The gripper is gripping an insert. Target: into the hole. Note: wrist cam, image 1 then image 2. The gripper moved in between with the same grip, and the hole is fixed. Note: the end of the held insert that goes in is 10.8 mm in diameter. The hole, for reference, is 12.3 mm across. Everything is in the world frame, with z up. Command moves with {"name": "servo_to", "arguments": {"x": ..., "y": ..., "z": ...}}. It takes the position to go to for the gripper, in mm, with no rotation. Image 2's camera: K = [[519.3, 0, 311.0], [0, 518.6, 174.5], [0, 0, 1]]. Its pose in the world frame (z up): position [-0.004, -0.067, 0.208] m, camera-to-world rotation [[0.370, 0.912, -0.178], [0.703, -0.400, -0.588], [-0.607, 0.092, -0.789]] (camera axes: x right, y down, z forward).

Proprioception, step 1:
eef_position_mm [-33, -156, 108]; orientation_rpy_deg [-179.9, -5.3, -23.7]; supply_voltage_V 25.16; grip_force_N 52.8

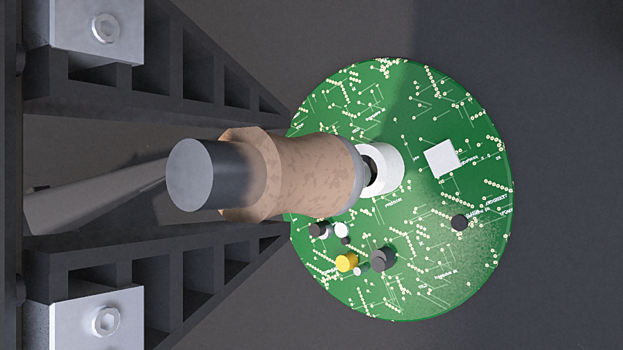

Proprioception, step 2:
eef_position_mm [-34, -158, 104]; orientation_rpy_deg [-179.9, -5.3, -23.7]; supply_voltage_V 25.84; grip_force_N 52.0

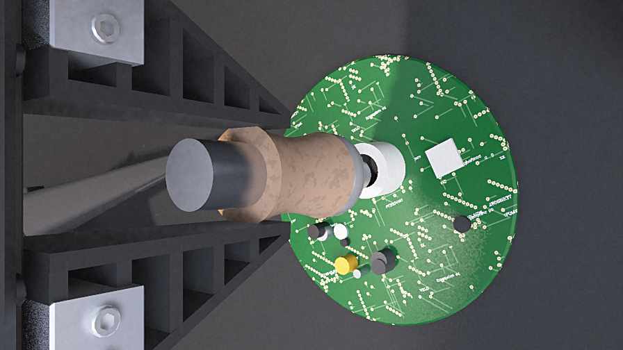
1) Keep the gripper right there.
{"name": "servo_to", "arguments": {"x": -34, "y": -158, "z": 104}}

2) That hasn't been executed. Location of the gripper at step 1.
[-33, -156, 108]

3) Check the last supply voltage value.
25.84 V

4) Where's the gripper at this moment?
[-34, -158, 104]
